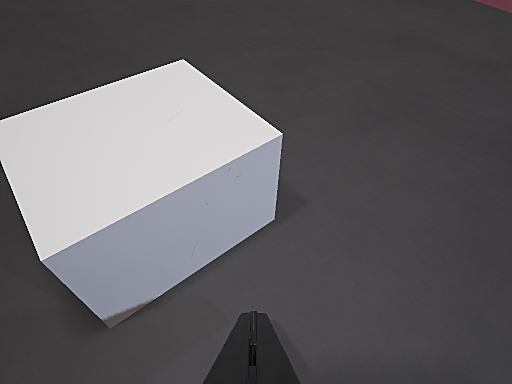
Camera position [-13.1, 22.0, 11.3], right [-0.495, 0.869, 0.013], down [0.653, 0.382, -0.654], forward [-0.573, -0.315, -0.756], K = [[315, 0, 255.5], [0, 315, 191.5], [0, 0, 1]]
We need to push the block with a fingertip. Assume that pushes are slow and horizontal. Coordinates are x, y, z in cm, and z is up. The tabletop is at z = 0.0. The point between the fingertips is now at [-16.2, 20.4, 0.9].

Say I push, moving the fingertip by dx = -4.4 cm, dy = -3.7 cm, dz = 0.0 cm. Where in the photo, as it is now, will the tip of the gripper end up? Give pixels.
[231, 189]

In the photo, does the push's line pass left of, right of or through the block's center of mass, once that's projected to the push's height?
Right of it

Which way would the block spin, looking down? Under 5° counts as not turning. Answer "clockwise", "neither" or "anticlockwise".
anticlockwise
